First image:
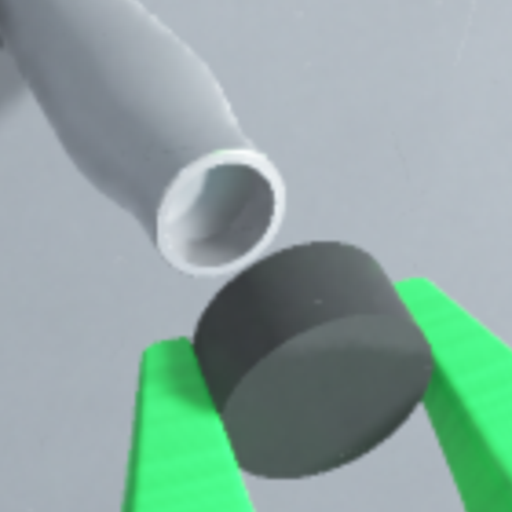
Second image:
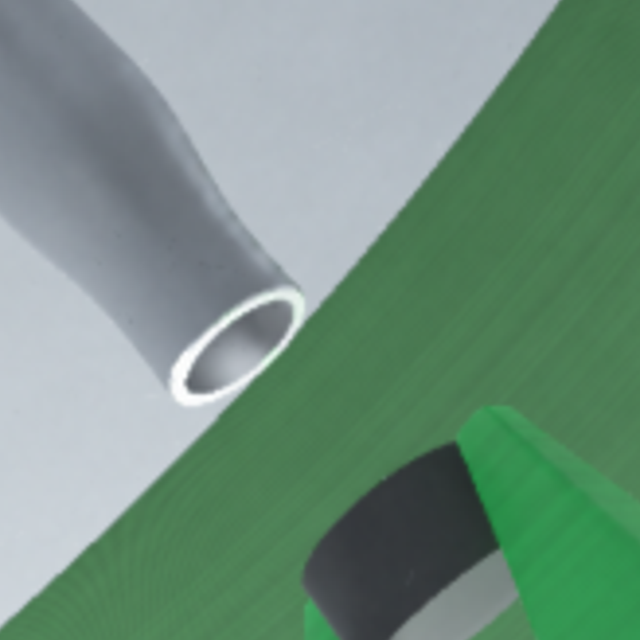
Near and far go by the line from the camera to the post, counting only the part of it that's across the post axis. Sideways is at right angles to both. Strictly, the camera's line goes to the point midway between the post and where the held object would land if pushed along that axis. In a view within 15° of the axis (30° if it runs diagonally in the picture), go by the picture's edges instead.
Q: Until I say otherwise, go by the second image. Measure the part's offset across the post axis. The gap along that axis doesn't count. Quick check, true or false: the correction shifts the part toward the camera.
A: False
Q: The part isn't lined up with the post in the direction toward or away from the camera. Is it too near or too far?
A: Too near
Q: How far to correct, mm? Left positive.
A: 1.4 mm
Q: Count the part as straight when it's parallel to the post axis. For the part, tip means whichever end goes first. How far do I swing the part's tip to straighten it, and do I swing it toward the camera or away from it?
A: 8°, toward the camera
